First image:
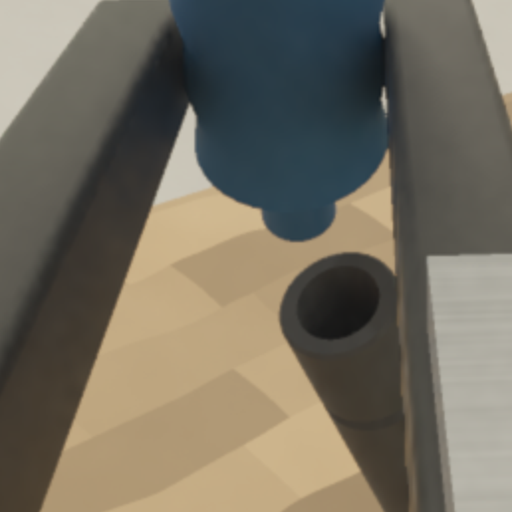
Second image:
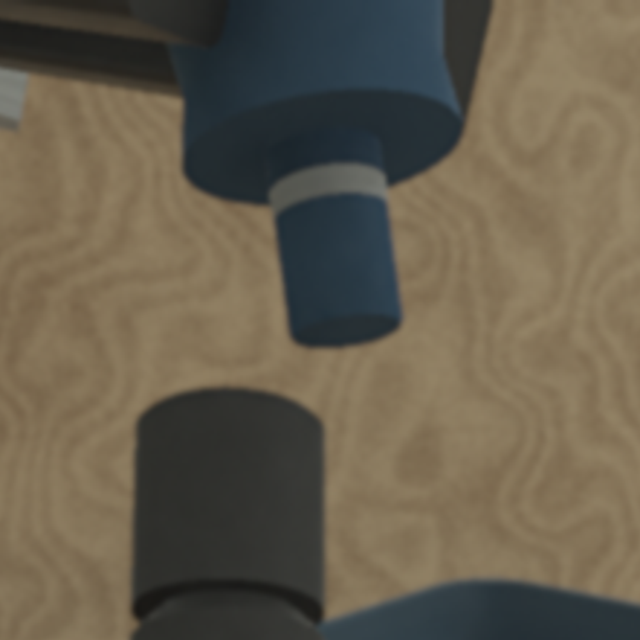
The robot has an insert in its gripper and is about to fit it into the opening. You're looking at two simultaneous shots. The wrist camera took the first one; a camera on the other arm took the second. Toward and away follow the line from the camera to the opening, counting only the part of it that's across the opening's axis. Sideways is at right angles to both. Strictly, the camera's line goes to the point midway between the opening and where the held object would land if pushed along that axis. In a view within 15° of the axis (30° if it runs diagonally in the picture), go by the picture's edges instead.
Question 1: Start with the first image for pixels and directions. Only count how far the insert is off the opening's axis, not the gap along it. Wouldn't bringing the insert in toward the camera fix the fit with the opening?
Yes
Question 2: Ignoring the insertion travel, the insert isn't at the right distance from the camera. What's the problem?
It's too far from the camera.
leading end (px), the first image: (299, 213)
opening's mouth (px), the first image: (337, 302)
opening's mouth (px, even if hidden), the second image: (230, 426)
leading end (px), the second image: (346, 332)
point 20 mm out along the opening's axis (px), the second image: (234, 139)
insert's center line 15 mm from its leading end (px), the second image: (314, 92)
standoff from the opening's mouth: 5.0 mm
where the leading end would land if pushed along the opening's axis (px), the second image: (346, 407)
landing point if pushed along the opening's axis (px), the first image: (313, 243)
